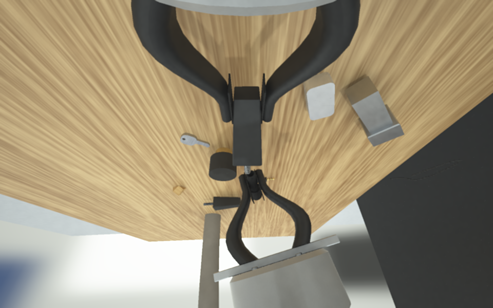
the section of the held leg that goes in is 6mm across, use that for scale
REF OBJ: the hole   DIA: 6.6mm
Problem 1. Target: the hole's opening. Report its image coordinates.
(250, 173)
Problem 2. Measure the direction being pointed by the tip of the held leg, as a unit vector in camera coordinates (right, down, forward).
[0.00, 0.66, 0.75]
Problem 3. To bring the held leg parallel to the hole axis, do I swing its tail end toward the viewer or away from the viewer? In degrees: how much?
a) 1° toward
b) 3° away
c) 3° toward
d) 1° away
b
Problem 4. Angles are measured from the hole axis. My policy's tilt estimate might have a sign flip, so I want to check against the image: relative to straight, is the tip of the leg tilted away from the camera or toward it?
The tip is tilted away from the camera.
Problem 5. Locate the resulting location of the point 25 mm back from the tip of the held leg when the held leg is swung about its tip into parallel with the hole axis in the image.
(242, 153)
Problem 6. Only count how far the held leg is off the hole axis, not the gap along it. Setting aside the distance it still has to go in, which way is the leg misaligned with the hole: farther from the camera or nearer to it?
Farther
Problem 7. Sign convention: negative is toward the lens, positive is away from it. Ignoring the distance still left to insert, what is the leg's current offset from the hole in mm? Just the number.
2
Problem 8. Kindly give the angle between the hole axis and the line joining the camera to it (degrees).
38
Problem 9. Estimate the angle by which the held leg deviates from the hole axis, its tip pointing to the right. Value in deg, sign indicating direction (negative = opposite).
-10
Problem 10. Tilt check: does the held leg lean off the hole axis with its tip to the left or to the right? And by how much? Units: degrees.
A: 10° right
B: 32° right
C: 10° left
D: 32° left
C
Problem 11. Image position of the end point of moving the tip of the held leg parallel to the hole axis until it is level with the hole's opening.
(247, 172)
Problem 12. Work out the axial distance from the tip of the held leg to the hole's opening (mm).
2
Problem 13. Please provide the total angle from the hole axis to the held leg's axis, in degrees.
10
